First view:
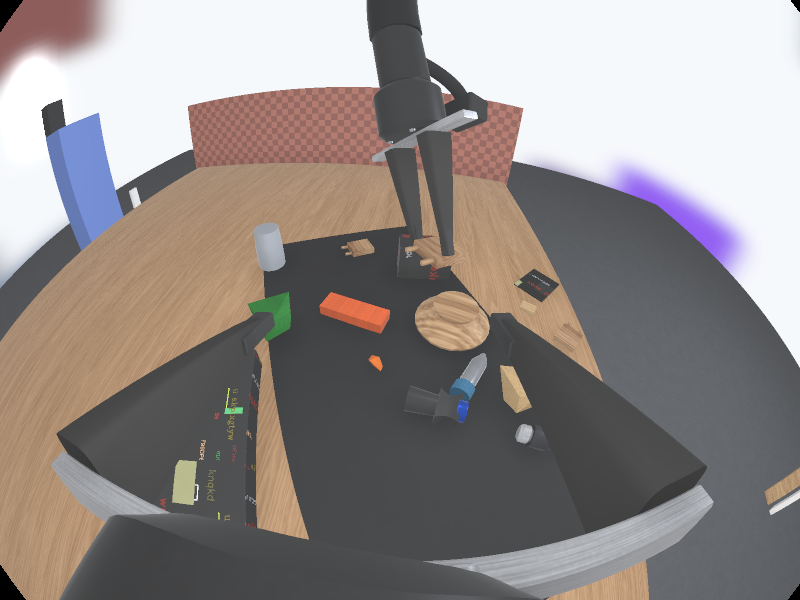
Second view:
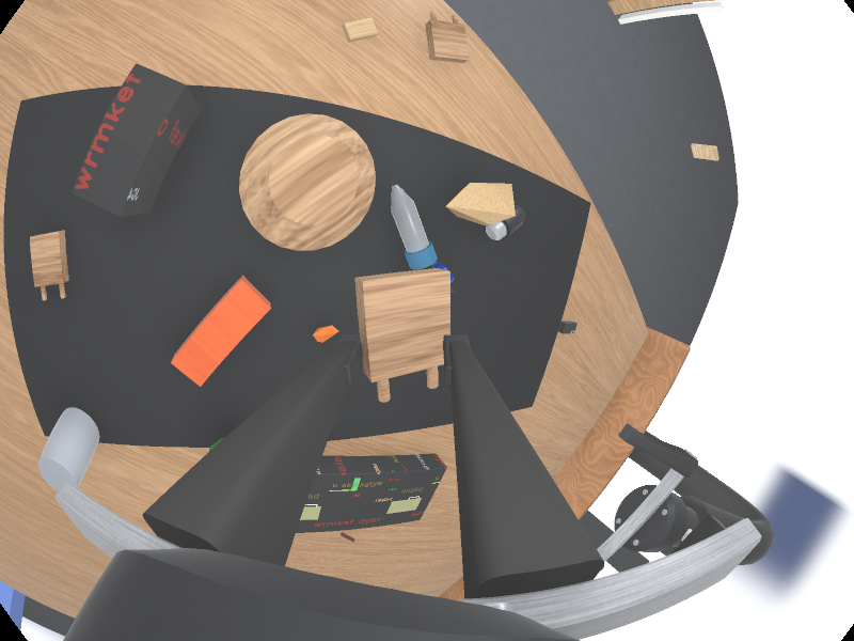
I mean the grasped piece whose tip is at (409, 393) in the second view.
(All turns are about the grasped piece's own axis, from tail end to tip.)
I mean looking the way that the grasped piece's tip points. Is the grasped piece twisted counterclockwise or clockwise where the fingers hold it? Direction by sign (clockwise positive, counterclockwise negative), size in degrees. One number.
-29.3

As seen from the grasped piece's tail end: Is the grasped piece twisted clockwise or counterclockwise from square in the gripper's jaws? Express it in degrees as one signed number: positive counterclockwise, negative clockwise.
29.3

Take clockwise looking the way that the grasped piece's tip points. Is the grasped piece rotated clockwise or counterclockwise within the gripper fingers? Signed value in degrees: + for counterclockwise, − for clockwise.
29.3

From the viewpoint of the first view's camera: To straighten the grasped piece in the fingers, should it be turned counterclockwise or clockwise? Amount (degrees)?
29.3° counterclockwise
